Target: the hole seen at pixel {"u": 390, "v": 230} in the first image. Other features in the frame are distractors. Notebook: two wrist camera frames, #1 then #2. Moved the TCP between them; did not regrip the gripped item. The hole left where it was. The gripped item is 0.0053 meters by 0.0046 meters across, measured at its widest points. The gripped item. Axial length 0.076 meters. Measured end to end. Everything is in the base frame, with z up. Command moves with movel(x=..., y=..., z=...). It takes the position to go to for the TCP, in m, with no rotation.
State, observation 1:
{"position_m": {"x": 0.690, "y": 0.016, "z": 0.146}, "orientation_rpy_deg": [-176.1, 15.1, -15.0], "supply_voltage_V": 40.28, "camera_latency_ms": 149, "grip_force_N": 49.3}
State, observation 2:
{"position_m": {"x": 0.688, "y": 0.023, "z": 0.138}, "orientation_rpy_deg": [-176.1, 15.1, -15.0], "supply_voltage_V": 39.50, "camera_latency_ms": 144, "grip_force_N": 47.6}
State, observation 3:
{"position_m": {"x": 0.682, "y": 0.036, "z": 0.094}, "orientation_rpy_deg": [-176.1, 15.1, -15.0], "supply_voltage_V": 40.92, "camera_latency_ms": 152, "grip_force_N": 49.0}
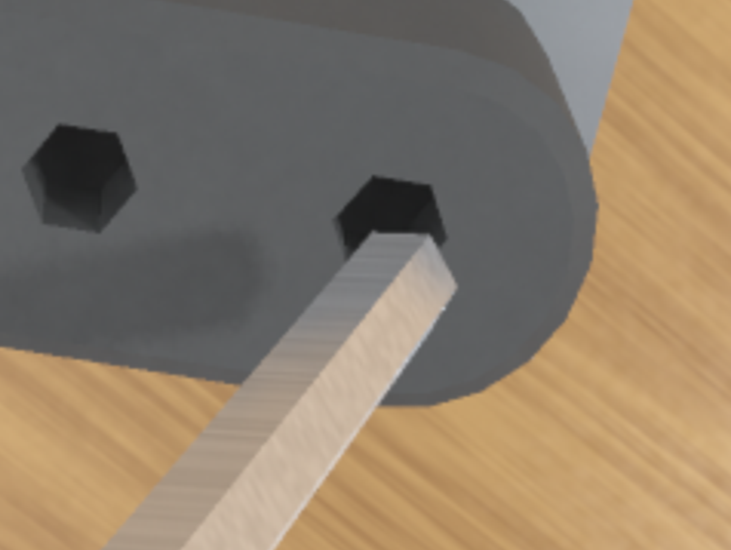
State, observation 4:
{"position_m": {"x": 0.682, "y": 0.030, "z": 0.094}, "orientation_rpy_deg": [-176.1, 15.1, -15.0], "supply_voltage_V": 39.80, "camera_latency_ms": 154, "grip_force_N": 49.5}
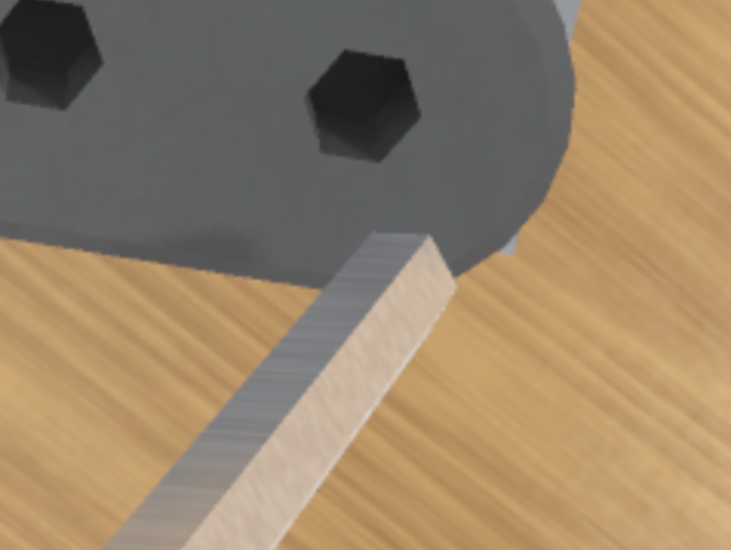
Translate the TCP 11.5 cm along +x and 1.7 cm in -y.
movel(x=0.797, y=0.013, z=0.094)

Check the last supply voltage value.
39.80 V

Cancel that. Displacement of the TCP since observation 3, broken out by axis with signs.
{"x": 0.000, "y": -0.006, "z": 0.000}
